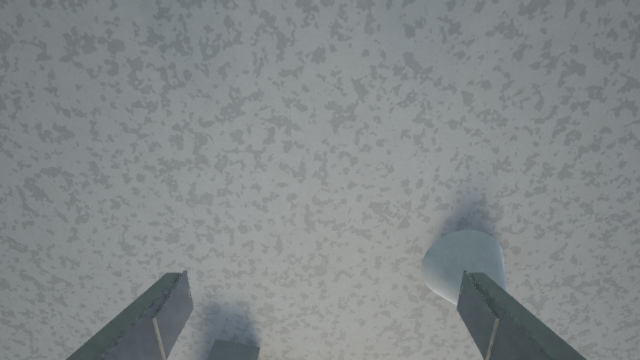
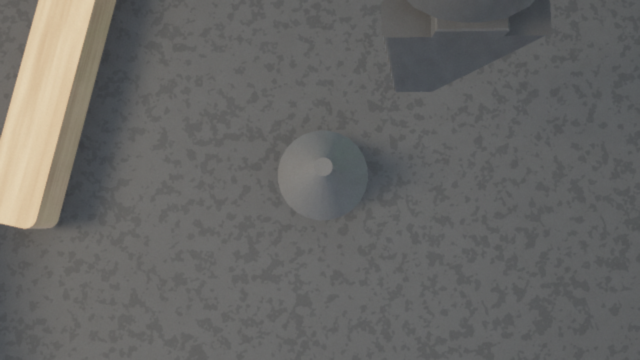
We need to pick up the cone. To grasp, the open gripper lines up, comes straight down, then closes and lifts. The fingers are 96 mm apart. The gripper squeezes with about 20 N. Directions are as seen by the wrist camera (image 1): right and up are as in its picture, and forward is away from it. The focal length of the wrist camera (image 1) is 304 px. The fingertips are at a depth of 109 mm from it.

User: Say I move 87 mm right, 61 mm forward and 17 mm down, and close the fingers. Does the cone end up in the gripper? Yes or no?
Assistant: Yes

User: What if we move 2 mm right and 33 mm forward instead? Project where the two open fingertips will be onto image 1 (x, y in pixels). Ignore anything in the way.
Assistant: (223, 264) and (430, 264)

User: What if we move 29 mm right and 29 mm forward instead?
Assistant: (281, 266) and (494, 266)

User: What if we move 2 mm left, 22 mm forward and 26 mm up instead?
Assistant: (207, 211) and (430, 211)

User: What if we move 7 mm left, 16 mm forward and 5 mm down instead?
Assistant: (191, 286) and (425, 286)

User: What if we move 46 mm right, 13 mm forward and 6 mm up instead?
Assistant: (318, 263) and (559, 263)

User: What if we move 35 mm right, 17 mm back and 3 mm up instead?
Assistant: (281, 300) and (602, 300)

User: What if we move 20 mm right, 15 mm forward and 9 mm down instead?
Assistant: (254, 297) and (491, 298)

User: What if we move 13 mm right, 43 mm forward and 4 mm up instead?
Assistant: (253, 249) and (446, 249)
